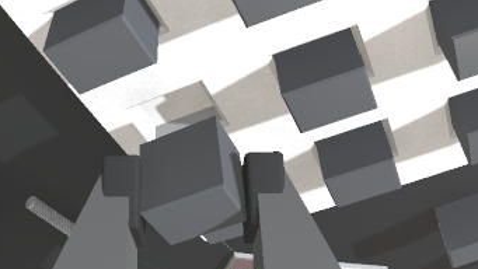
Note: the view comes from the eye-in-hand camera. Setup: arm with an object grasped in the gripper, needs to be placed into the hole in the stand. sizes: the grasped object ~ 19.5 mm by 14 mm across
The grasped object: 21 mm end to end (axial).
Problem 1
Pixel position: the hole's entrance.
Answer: (175,118)

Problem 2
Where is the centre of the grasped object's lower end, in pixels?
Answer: (189,147)

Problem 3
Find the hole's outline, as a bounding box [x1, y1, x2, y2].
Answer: [126, 85, 223, 147]

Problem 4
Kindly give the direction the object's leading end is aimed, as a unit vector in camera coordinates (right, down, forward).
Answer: [-0.09, -0.73, 0.67]

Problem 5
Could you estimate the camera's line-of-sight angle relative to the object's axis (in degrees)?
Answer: 47°

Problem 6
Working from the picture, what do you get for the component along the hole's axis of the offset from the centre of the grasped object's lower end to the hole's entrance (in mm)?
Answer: 13.7 mm

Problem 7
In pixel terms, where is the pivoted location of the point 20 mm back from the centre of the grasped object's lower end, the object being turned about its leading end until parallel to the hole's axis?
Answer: (191,216)

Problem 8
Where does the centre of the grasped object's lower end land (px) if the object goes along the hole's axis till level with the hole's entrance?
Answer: (189,107)

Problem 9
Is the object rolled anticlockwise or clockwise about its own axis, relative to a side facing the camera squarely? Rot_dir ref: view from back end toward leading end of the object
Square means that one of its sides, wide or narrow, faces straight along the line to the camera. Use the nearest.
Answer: anticlockwise

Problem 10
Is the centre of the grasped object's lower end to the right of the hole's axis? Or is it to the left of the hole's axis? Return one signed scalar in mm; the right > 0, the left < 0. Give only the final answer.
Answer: +3.5

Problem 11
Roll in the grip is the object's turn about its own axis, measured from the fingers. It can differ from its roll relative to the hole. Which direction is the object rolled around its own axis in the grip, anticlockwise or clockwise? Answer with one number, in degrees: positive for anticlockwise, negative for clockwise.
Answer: +25

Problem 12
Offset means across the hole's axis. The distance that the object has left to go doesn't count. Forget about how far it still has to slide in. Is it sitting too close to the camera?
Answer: Yes

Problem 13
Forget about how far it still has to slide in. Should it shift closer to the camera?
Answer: No

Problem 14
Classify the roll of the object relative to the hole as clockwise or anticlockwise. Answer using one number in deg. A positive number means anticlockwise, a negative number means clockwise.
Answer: 0
